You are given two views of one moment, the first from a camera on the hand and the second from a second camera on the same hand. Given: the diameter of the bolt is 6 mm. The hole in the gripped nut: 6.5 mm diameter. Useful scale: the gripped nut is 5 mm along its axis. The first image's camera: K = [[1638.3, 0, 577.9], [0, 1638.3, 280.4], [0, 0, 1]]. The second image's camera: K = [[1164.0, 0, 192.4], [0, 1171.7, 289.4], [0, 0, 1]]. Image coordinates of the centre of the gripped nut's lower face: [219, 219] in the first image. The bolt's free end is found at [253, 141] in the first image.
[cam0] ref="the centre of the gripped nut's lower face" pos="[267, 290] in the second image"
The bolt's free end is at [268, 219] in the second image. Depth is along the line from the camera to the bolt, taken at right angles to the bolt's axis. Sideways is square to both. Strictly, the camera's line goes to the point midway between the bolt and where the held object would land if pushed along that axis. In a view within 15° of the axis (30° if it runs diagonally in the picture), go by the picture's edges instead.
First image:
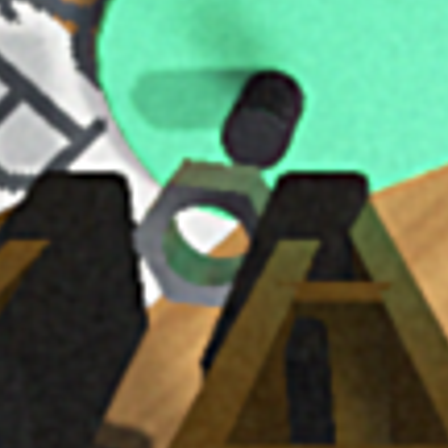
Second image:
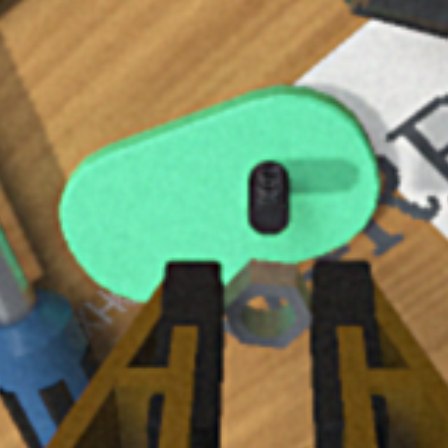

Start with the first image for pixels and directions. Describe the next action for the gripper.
It's lined up and straight, so guide it straight on.
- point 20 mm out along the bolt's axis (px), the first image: [205, 242]
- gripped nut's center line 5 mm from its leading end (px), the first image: [206, 247]
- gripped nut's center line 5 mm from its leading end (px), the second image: [267, 316]
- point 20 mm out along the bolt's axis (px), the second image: [269, 314]
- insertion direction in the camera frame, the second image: [0.05, -0.62, 0.78]
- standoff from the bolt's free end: 15.5 mm
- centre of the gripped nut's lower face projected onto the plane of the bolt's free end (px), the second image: [267, 218]
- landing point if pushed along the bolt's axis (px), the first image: [255, 143]
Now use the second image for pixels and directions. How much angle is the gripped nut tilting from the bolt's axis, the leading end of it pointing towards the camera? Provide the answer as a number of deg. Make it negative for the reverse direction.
0
